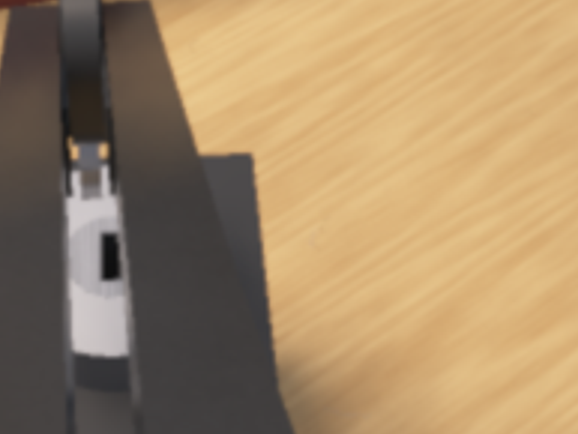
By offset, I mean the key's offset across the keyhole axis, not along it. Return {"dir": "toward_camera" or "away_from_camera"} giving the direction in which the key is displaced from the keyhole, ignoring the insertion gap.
{"dir": "toward_camera"}

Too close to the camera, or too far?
Too close.

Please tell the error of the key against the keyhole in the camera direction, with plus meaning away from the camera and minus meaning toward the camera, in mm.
-2.2 mm

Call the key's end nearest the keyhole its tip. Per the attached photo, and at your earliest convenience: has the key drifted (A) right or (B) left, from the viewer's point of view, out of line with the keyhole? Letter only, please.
B

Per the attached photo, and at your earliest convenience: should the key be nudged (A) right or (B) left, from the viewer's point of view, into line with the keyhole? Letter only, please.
A
